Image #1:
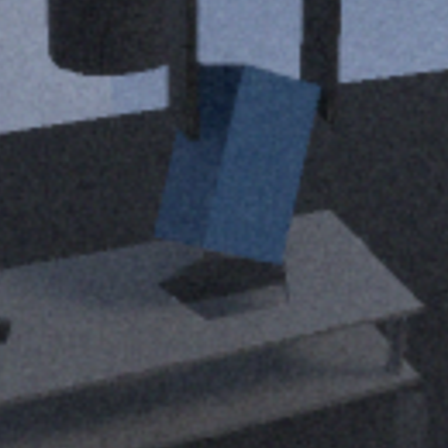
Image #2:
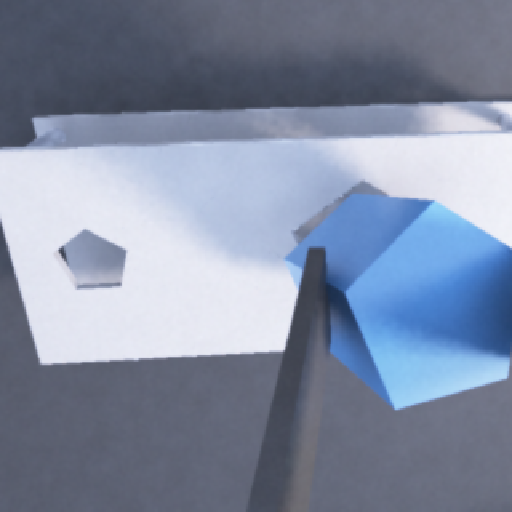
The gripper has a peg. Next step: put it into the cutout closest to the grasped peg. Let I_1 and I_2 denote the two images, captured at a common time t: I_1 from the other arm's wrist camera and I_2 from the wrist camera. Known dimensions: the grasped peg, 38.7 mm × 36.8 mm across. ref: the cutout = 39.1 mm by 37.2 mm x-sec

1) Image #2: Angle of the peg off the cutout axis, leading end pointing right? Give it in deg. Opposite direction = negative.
-19
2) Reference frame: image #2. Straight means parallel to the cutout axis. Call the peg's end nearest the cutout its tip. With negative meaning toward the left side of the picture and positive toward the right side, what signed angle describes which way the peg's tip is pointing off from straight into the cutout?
-19°
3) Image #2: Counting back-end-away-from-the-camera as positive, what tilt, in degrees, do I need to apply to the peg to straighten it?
26 degrees
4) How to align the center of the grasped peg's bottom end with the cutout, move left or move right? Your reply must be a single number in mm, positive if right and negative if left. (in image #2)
2
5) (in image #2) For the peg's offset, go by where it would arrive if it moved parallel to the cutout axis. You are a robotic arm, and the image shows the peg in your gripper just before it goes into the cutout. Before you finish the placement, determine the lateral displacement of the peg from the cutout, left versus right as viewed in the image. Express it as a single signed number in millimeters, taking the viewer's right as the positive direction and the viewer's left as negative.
-2 mm
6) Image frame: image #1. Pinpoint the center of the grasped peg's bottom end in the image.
[222, 251]
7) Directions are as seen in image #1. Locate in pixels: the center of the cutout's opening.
[228, 282]
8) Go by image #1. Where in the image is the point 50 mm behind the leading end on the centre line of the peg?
[260, 83]
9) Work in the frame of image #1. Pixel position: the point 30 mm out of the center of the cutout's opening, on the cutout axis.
[225, 190]
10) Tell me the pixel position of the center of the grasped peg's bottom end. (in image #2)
[359, 270]
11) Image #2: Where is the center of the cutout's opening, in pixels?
[367, 249]
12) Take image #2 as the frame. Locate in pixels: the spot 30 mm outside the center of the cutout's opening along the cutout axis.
[362, 315]
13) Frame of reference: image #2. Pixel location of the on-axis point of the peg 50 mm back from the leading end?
[442, 305]
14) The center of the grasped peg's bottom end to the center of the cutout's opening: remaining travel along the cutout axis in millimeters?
11 mm
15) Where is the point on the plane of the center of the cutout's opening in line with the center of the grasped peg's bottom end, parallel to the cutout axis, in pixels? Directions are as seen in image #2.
[361, 249]
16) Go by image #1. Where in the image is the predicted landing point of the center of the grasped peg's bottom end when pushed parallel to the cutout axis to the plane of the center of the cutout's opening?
[223, 283]
